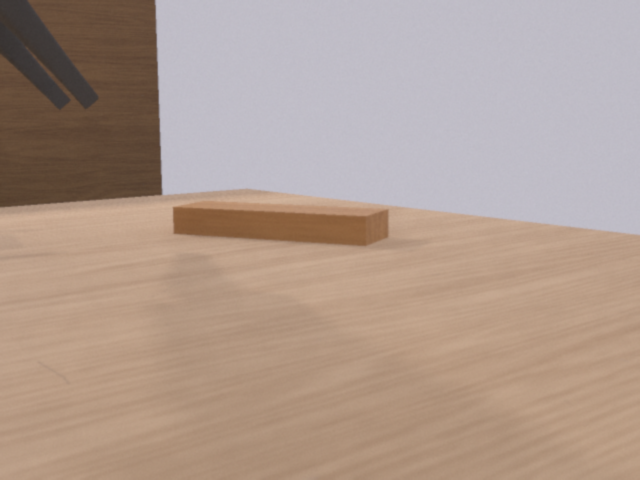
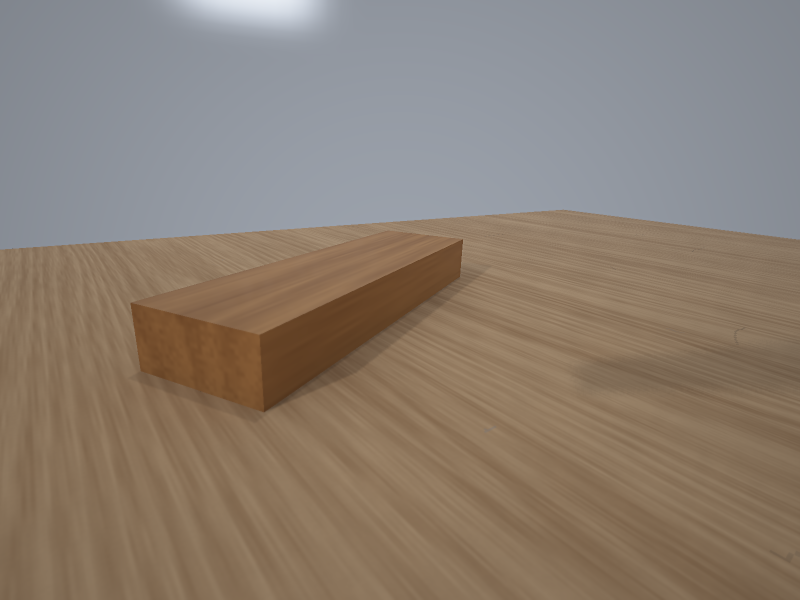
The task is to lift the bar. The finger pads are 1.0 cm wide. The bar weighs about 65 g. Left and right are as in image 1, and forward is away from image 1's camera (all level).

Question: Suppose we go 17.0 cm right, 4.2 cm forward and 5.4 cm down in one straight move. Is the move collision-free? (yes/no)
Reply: yes
